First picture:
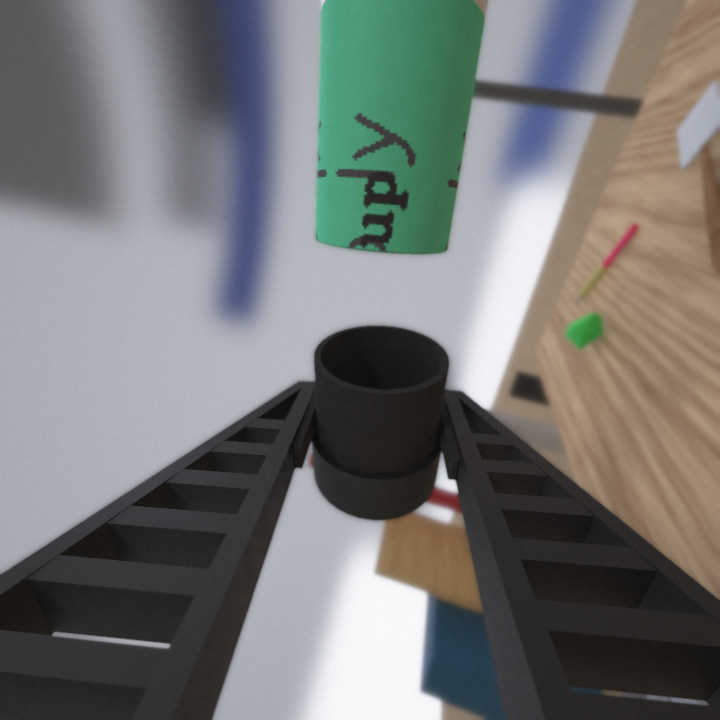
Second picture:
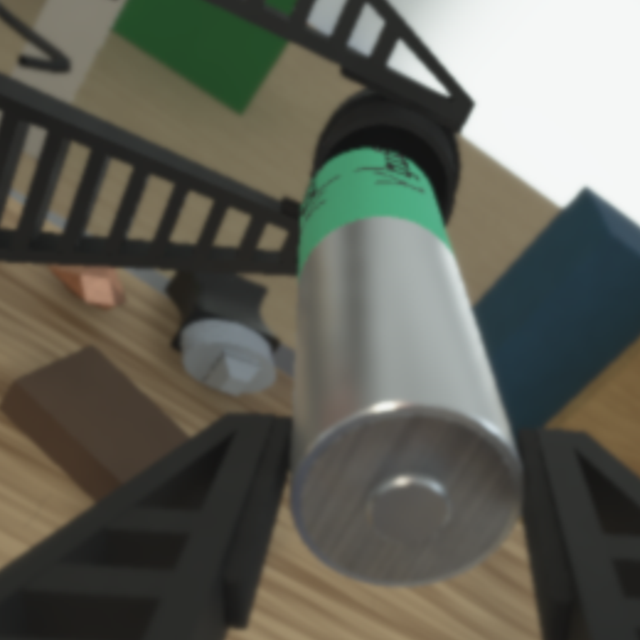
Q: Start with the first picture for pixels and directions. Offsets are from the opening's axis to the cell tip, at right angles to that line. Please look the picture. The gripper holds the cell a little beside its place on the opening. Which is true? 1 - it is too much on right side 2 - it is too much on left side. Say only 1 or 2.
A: 2

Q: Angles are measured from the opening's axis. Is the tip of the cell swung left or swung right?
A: It's swung left.

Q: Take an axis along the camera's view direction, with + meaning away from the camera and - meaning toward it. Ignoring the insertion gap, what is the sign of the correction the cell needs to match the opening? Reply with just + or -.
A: +

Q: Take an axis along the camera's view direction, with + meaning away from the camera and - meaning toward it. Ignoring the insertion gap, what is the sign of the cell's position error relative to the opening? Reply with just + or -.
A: -

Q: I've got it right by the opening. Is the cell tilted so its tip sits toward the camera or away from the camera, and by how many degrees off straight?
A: Tip toward the camera, 8.3°
